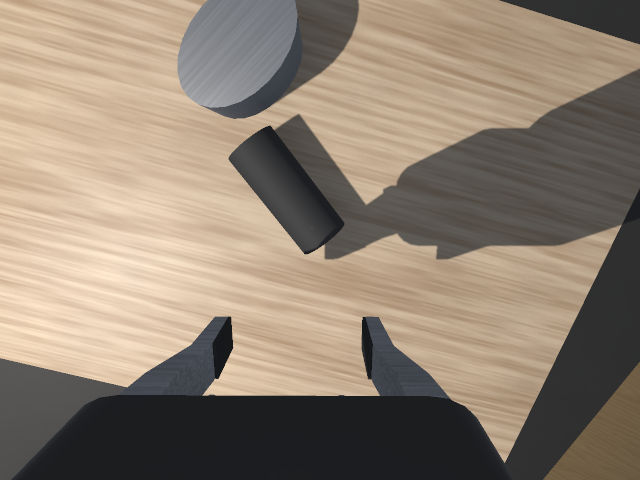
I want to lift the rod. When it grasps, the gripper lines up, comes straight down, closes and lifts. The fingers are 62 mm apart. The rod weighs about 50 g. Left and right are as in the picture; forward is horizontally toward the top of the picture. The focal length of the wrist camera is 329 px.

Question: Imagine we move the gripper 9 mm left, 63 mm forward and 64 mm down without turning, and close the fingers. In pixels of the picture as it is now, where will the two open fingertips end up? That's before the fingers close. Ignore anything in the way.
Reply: (238, 189) and (338, 189)

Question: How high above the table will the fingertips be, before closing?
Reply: 8 mm

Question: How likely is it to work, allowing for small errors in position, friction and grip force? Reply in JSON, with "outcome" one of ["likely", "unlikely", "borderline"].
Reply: {"outcome": "likely"}

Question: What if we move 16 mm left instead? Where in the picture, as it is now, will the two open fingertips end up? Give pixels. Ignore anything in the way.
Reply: (199, 332) and (328, 332)

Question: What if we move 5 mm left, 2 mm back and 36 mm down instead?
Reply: (239, 303) and (345, 304)

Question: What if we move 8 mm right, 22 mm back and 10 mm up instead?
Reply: (247, 385) and (381, 385)
